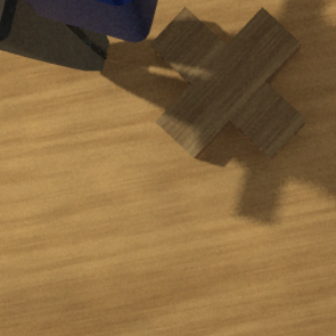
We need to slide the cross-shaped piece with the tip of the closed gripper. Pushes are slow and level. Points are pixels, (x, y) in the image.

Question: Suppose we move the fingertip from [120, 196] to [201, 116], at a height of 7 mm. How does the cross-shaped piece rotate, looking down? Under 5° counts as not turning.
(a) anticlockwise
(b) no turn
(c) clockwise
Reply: b
